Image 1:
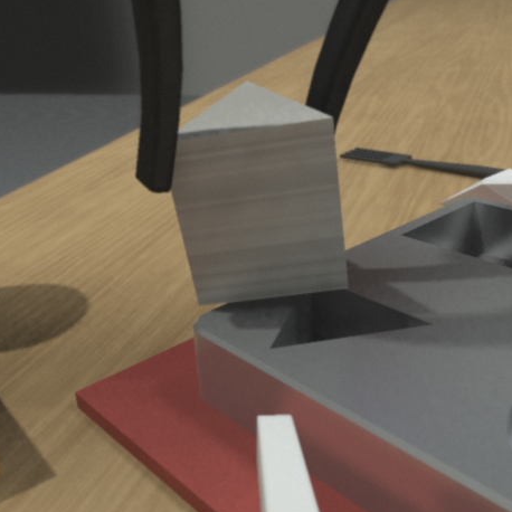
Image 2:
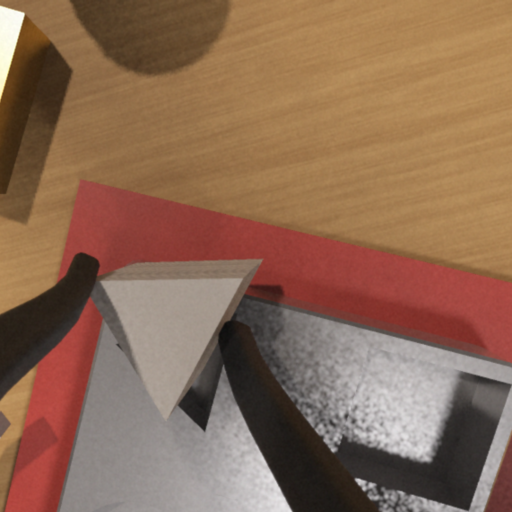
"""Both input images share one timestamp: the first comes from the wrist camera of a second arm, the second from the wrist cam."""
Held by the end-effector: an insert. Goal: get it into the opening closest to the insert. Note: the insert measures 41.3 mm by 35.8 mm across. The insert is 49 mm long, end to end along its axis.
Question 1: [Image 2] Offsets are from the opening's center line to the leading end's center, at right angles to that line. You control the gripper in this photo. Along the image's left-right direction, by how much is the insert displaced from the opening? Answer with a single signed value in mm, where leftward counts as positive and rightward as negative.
-5 mm
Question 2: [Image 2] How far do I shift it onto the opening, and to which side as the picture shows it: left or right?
5 mm to the left
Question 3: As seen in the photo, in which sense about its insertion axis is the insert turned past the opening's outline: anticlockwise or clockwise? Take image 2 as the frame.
clockwise
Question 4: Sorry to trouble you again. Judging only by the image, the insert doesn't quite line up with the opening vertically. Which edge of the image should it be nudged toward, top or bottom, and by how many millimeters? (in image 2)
Bottom, 24 mm
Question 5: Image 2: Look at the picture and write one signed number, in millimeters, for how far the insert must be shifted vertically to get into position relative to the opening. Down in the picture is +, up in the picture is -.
+24 mm
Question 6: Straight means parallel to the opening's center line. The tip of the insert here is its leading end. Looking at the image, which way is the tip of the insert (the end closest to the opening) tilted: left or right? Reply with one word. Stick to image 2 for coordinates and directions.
right
